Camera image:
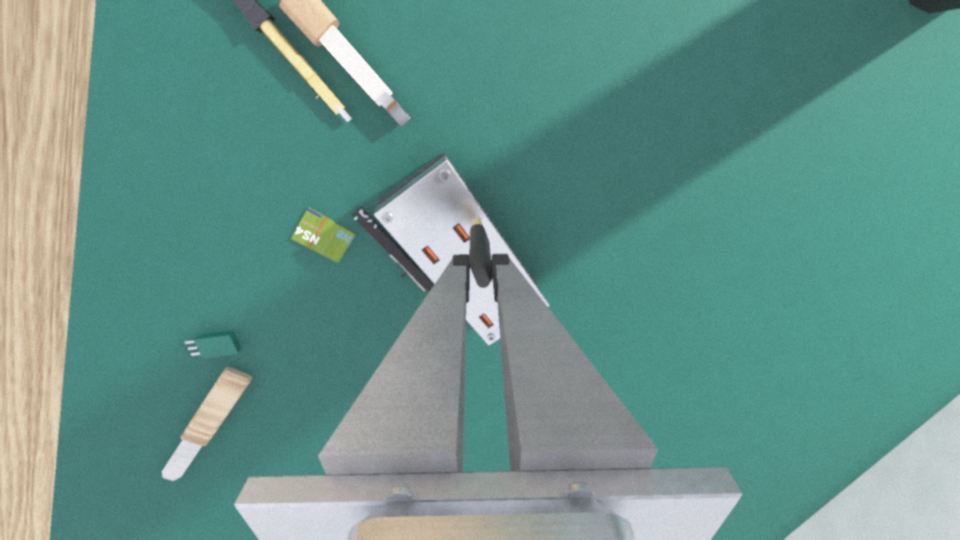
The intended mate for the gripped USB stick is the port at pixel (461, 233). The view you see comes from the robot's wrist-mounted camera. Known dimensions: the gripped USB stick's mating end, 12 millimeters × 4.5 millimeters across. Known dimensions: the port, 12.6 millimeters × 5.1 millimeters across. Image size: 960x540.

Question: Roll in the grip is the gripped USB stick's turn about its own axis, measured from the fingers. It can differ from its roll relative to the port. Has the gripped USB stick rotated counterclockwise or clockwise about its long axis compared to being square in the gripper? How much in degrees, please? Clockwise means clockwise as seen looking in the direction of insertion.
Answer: Counterclockwise, 18°
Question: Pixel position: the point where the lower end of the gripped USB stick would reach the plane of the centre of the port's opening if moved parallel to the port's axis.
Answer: (476,220)
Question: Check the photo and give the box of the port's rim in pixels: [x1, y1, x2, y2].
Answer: [451, 222, 471, 243]
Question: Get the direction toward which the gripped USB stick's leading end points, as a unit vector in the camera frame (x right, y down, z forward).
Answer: [-0.01, -0.52, 0.86]
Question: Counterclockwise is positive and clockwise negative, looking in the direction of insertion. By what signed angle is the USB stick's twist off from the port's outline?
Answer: -15°
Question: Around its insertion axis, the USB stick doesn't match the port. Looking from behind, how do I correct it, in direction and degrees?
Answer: Counter-clockwise by 15°
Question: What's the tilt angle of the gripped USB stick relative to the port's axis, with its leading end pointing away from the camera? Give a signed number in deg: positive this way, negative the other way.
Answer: -3
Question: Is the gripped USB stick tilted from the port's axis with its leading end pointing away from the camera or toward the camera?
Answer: Toward
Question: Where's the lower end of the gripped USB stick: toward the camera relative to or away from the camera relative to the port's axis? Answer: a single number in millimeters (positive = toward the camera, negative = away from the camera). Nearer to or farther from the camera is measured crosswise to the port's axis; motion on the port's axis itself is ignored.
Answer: 4
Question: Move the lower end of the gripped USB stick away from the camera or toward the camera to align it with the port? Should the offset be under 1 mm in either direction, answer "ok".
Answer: Away
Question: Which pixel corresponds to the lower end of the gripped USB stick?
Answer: (479,227)
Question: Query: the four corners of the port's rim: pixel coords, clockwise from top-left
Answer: (451,227), (458,222), (471,238), (464,243)
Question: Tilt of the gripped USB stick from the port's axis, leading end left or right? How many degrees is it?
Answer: Right, 9°
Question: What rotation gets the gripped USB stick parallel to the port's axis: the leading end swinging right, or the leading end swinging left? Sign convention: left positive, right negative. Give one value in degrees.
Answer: 9
